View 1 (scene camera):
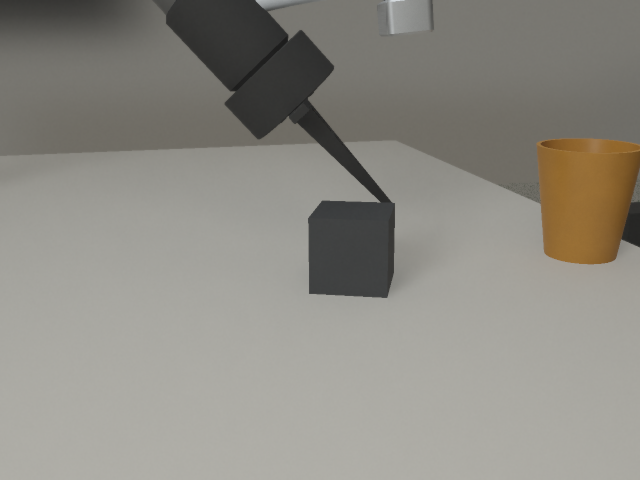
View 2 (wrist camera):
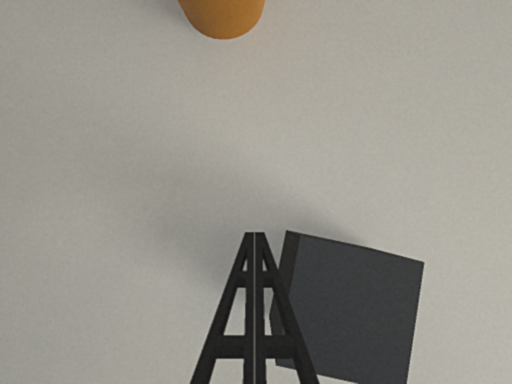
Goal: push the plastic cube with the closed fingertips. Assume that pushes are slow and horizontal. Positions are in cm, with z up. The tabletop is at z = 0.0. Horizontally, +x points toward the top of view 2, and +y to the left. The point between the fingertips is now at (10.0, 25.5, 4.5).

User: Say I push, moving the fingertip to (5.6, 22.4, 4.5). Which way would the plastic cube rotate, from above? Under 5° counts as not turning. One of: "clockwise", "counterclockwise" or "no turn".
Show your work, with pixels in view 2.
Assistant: The push goes from (254, 235) to (325, 338).
In view 2, it goes mostly down.
The center of mass is at (332, 294). Projected to the push's height, it's at (345, 306).
The push's line passes left of the center of mass.
Pushing down, left of the center of mass, turns it counterclockwise.
Answer: counterclockwise
